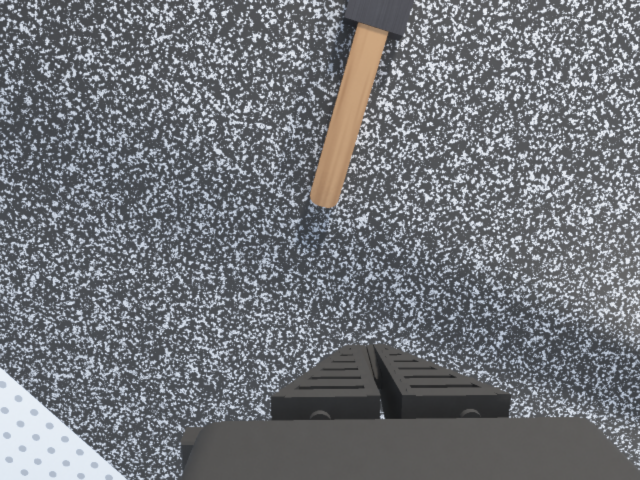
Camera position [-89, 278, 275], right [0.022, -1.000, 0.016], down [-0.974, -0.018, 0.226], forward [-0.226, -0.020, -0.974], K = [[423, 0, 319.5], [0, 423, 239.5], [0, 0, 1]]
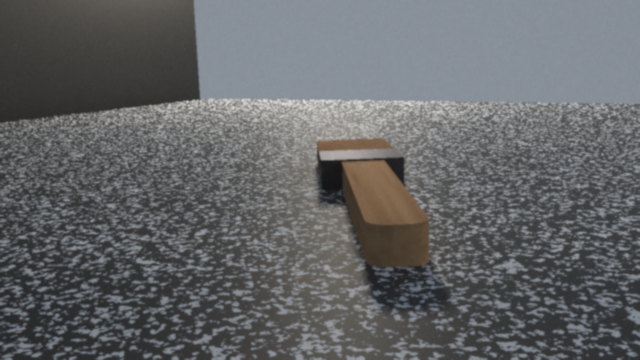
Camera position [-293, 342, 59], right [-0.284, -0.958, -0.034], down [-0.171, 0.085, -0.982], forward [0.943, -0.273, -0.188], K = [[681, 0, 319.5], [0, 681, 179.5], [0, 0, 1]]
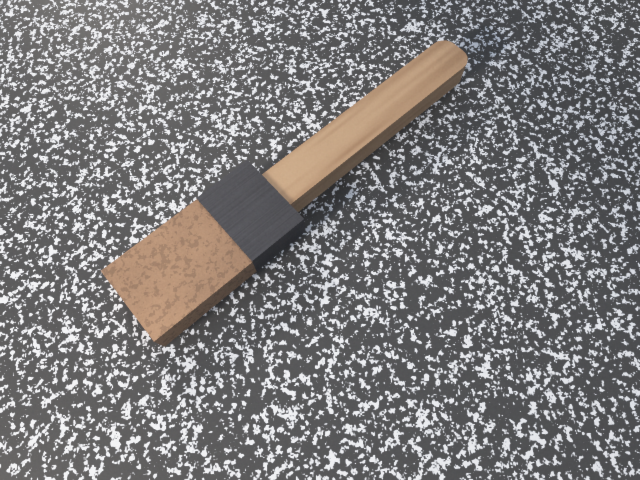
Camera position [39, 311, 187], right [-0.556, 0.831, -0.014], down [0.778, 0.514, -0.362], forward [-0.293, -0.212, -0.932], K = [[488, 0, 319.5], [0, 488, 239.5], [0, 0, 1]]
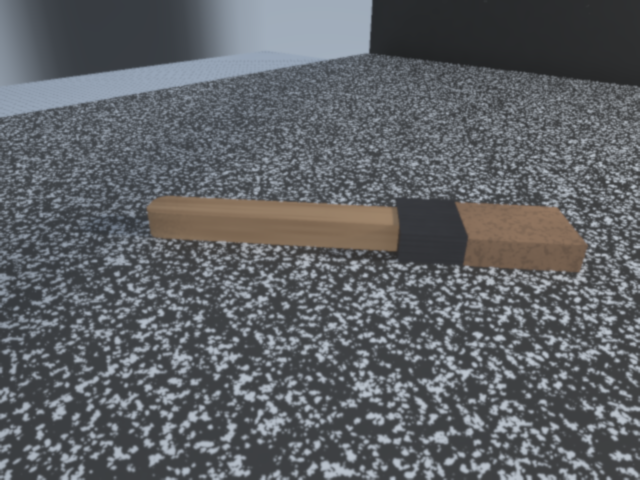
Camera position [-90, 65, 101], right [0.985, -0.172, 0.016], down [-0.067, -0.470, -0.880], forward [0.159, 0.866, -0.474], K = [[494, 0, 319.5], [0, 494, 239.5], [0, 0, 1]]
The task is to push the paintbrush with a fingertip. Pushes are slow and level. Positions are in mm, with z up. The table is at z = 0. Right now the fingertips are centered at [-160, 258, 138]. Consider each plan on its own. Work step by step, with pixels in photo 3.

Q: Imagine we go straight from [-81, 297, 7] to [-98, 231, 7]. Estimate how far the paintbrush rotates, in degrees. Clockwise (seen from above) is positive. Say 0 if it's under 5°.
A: Center of mass: [285, 189]
Path: [454, 155] to [345, 59]
Looking along the push, its line passes 63 mm right of the center of mass.
Pushing on the right turns it counterclockwise.
Answer: -27

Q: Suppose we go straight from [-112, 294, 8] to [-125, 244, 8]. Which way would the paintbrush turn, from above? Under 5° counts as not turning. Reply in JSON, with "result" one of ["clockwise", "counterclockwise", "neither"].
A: Center of mass: [285, 189]
Path: [485, 99] to [401, 31]
Looking along the push, its line passes 93 mm right of the center of mass.
Pushing on the right turns it counterclockwise.
Answer: {"result": "counterclockwise"}
